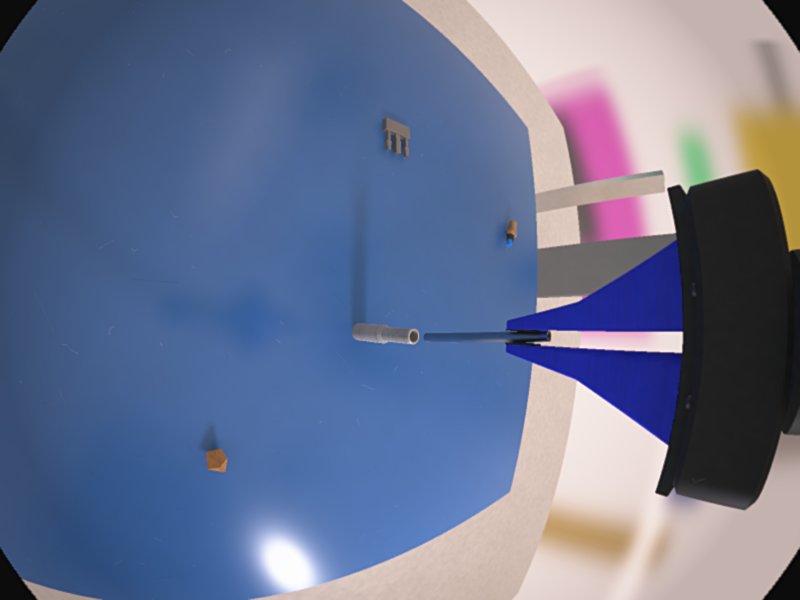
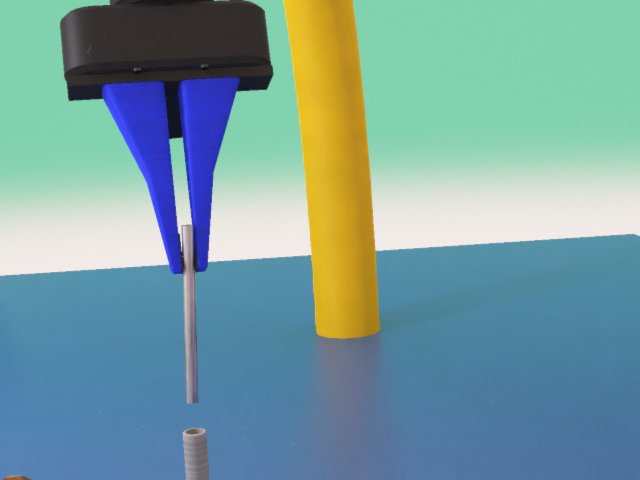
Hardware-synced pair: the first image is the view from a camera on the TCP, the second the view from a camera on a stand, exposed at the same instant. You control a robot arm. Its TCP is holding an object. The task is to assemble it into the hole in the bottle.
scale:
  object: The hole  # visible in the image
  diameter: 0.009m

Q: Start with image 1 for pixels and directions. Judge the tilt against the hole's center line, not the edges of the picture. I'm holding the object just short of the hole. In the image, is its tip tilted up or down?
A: Down

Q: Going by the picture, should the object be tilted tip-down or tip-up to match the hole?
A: tip-up

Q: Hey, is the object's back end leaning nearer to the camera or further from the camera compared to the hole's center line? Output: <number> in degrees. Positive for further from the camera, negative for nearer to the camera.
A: -2

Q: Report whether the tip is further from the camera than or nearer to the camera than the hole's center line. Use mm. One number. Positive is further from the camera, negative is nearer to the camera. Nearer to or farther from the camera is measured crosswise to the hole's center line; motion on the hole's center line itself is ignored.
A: -2.2

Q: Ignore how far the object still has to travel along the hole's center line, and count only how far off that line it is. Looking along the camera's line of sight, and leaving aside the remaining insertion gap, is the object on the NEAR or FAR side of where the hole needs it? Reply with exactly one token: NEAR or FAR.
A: NEAR
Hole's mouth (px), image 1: [414, 336]
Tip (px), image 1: [426, 337]
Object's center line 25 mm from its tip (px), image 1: [453, 337]
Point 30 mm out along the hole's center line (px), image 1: [445, 338]
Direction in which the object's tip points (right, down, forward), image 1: [-0.64, 0.09, 0.76]
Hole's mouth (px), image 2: [194, 431]
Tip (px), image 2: [192, 402]
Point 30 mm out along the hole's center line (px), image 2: [190, 374]
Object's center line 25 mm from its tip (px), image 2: [191, 354]
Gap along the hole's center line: 14.8 mm
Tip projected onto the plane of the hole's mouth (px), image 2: [194, 430]
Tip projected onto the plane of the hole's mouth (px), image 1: [411, 336]

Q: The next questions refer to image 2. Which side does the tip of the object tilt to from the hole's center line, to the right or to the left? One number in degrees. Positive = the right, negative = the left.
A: -3

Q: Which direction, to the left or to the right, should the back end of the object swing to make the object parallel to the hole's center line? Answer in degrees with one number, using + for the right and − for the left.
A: -3
